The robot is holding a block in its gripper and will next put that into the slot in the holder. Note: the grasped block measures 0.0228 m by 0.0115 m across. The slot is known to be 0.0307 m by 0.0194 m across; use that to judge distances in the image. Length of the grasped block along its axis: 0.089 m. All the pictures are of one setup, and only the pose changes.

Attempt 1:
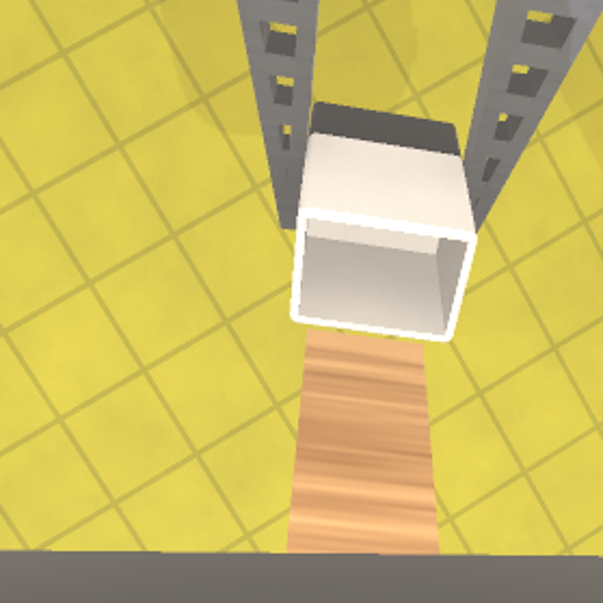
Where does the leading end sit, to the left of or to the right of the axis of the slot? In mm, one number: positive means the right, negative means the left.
-3.7
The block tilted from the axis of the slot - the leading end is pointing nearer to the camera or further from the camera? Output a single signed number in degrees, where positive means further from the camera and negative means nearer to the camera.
0
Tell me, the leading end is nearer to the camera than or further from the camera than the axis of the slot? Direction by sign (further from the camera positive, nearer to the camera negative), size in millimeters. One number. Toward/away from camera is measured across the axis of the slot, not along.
+12.1

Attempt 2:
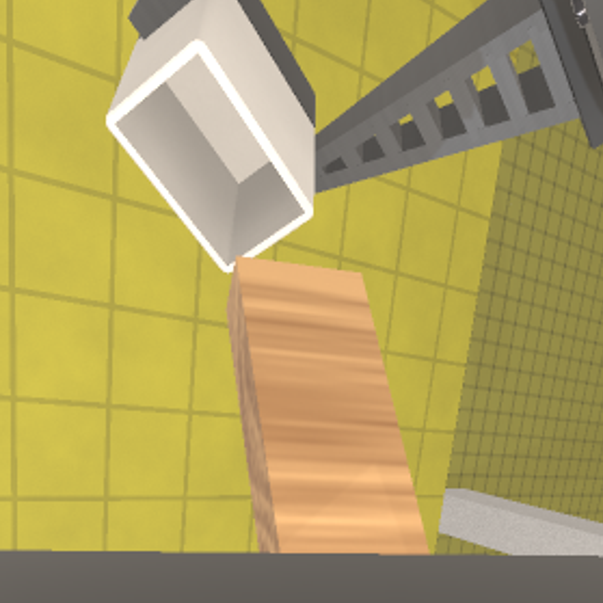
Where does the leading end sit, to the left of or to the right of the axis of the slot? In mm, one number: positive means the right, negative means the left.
+16.5
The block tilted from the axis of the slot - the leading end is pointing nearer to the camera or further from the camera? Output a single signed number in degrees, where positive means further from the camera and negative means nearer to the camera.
-10
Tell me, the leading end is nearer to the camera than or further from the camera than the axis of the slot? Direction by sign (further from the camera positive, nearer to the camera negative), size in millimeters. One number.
+8.8

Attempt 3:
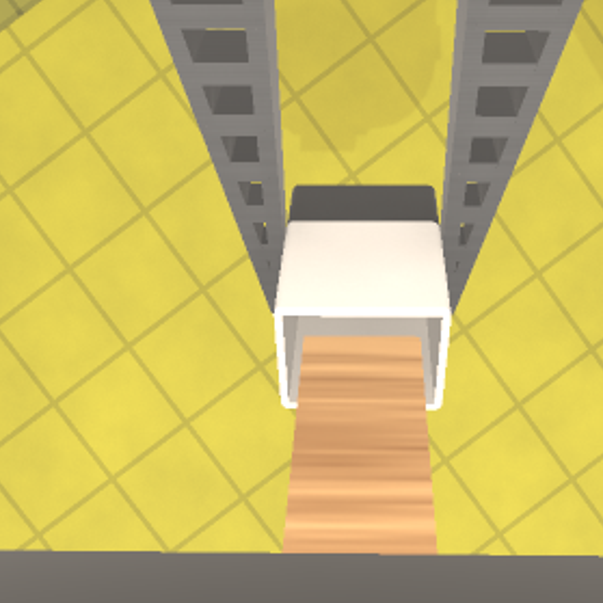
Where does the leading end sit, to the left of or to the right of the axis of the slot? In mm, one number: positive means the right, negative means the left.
0.0
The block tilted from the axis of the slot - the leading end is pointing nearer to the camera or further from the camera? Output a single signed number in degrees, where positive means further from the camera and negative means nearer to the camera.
0
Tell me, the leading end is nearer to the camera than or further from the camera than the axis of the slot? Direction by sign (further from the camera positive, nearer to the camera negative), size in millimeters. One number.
0.0

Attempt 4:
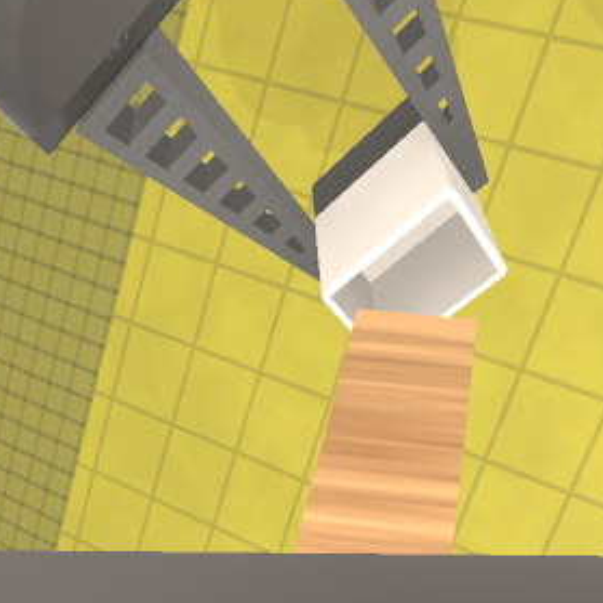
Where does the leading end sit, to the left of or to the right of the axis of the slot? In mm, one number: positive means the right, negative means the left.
-2.5
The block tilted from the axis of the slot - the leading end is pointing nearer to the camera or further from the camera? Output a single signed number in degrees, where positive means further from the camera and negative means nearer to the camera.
-1

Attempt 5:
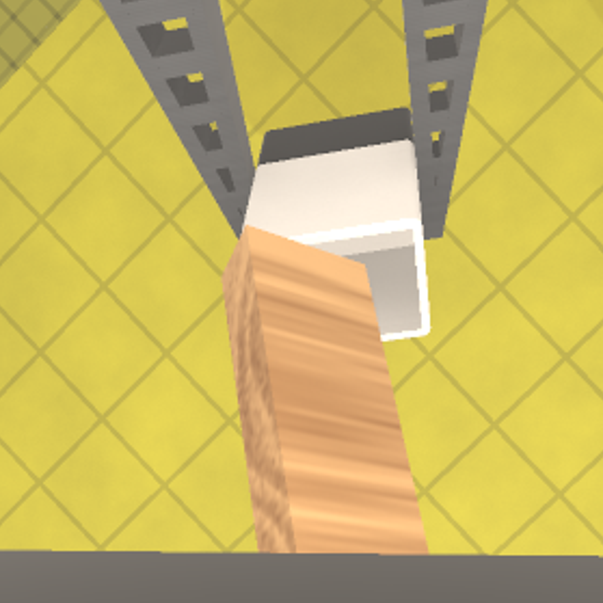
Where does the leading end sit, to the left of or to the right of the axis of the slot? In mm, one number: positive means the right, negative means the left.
-8.3
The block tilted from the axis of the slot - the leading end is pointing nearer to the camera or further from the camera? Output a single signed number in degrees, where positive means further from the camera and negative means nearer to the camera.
-17
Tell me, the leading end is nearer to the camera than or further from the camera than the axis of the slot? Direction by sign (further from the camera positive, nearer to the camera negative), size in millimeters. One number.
-7.0

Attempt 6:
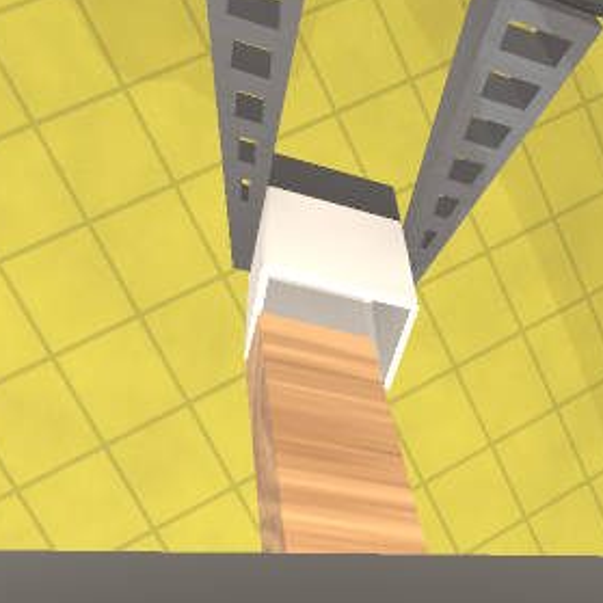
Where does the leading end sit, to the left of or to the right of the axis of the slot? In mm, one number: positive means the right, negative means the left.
-4.6
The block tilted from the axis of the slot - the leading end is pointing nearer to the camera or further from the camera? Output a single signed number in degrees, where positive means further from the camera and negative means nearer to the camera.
-1
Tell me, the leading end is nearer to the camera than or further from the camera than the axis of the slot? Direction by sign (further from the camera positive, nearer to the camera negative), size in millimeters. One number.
-6.6

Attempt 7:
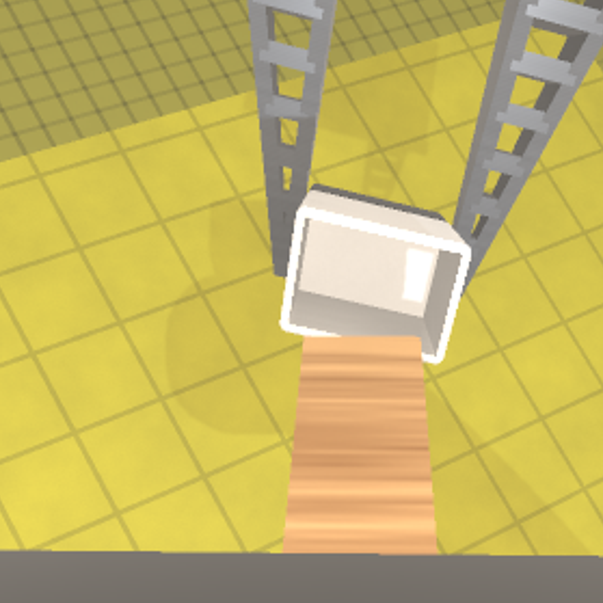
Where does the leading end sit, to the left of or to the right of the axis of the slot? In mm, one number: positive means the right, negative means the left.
-2.2
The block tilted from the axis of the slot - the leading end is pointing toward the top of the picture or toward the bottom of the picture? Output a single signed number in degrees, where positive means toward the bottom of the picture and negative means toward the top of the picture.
-17
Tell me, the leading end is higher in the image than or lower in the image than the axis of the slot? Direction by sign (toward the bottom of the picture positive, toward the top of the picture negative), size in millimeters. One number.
+12.9

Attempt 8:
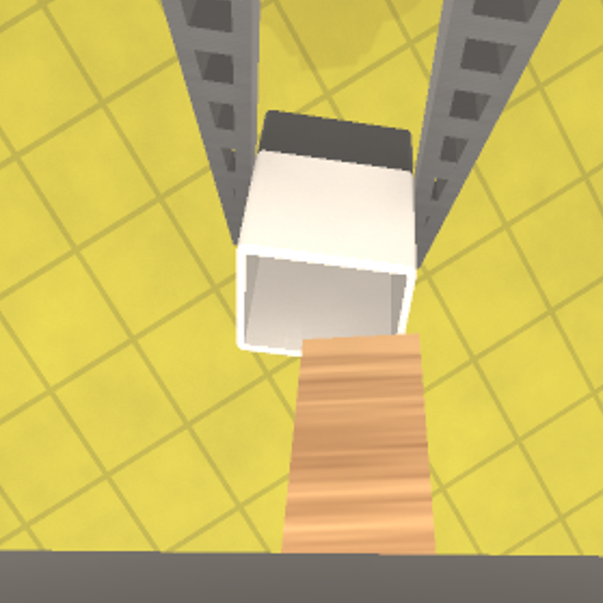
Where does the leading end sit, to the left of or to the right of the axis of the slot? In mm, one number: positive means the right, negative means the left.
+8.5
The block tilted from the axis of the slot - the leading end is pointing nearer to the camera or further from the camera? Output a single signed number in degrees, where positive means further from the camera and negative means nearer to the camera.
+5
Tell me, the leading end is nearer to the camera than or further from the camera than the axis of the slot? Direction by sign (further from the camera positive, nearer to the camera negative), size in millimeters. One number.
+6.7
